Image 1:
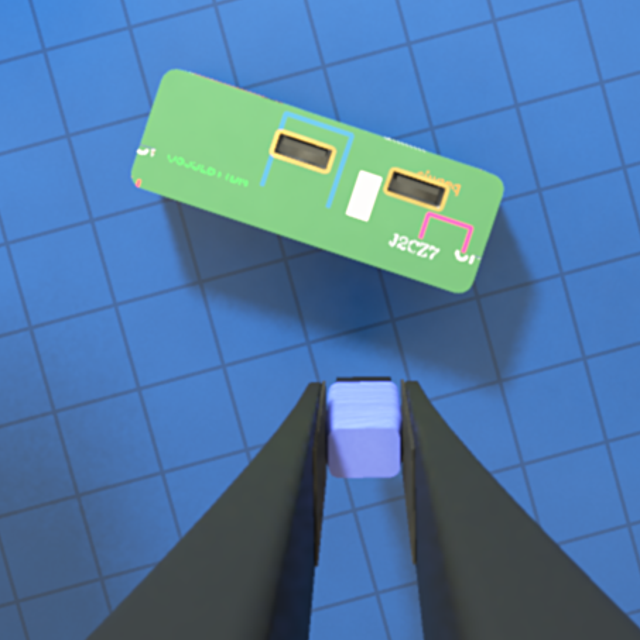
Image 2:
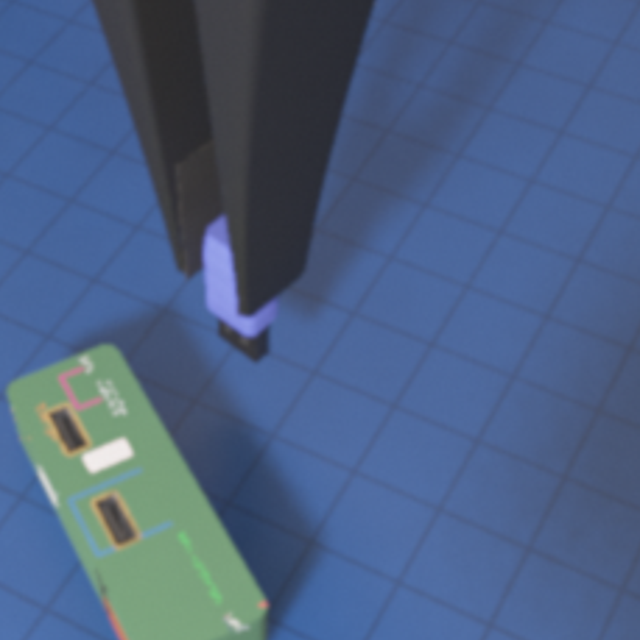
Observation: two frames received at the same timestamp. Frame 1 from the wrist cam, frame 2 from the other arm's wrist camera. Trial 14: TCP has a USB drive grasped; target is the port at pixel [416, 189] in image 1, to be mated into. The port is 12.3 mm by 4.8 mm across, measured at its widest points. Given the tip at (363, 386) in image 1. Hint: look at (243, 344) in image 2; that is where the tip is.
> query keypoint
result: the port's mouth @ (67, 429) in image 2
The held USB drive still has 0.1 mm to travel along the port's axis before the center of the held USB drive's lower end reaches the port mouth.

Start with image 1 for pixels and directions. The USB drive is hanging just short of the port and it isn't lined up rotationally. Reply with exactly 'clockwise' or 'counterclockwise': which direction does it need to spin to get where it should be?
clockwise

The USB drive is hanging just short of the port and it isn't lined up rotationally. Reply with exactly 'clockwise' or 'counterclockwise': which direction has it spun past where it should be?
counterclockwise

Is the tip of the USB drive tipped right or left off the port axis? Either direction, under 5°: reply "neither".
neither

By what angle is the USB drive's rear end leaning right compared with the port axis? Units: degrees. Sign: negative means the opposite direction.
0

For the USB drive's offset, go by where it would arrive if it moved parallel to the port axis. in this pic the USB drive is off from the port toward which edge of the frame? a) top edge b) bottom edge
b

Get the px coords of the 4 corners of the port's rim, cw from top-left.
(393, 170), (446, 187), (439, 208), (386, 190)

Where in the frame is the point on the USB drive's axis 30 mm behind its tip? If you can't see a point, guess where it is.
(364, 439)

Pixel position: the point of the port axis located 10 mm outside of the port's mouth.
(419, 193)

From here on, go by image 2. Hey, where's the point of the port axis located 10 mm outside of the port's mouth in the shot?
(61, 402)

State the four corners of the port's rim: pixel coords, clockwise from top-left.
(47, 413), (67, 405), (88, 445), (68, 454)

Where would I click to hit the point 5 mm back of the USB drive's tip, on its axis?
(243, 330)

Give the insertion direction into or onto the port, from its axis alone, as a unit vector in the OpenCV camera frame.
[0.05, 0.56, 0.83]

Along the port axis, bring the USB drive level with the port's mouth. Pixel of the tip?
(243, 345)

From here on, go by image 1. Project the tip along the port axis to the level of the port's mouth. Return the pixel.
(363, 386)
